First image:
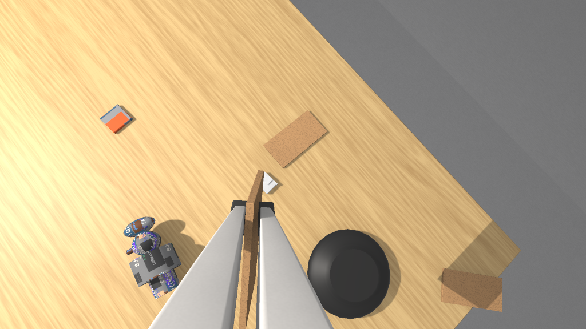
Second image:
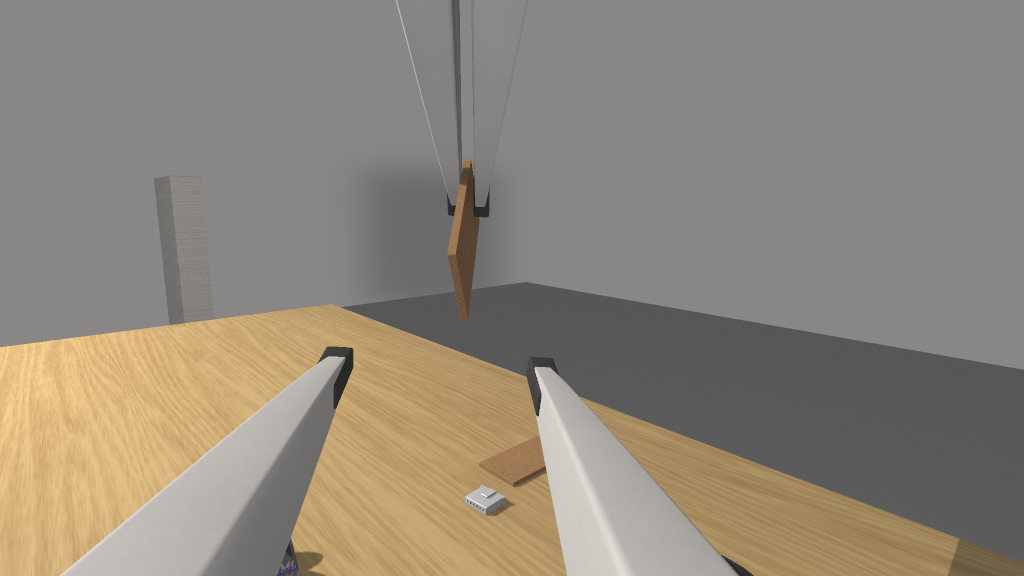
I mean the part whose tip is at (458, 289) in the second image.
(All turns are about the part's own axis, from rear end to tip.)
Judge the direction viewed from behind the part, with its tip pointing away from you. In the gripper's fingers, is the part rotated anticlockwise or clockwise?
Clockwise
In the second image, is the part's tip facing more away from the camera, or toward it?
Toward
